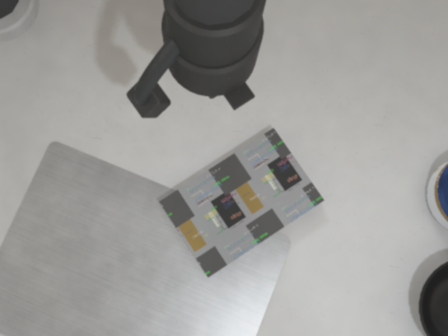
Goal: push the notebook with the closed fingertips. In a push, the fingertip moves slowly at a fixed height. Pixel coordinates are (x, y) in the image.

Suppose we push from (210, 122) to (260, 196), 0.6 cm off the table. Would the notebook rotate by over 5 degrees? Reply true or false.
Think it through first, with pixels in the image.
In the image, it goes mostly down.
The center of mass is at (241, 201).
The push's line passes right of the center of mass.
Pushing down, right of the center of mass, turns it clockwise.
Answer: true
